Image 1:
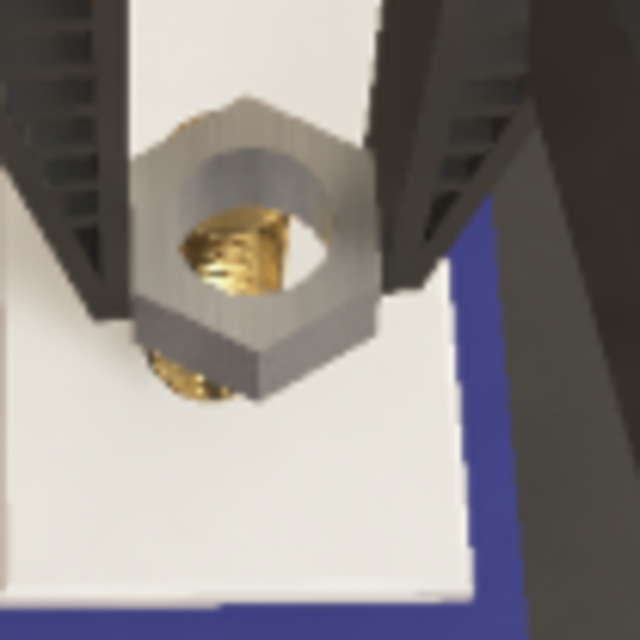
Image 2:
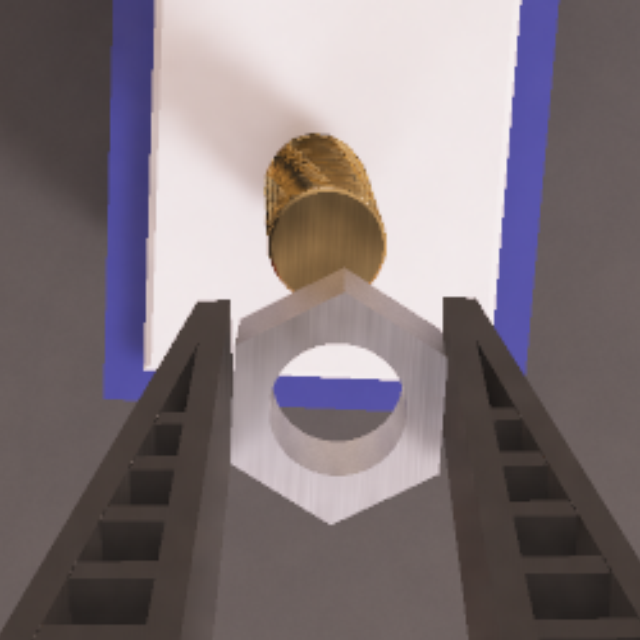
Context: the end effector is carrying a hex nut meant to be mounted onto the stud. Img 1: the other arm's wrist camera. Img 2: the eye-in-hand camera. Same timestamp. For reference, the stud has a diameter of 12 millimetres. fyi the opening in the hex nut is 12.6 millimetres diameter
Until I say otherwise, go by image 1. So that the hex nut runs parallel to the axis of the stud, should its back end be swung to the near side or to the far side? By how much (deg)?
Far side, 0.3 degrees

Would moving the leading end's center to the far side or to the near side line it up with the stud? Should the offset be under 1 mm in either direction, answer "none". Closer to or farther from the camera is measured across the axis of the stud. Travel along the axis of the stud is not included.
Far side

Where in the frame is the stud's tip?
[225, 170]

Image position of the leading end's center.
[251, 277]

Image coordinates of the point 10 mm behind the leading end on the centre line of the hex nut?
[252, 221]

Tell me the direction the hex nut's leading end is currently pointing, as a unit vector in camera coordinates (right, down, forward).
[0.05, 0.50, 0.87]

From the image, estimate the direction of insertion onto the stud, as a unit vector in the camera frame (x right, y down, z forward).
[0.01, 0.50, 0.87]

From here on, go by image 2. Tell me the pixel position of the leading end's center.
[337, 379]

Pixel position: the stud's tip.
[327, 246]

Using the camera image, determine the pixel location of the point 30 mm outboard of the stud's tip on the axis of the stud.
[342, 325]

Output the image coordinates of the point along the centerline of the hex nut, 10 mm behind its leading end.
[337, 410]

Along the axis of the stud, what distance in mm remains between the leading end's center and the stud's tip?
4.8 mm

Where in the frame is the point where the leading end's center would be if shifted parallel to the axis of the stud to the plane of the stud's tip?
[335, 365]

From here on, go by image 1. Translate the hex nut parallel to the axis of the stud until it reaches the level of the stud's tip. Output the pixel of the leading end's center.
[248, 302]

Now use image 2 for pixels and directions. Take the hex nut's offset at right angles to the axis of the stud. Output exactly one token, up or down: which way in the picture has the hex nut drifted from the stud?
down
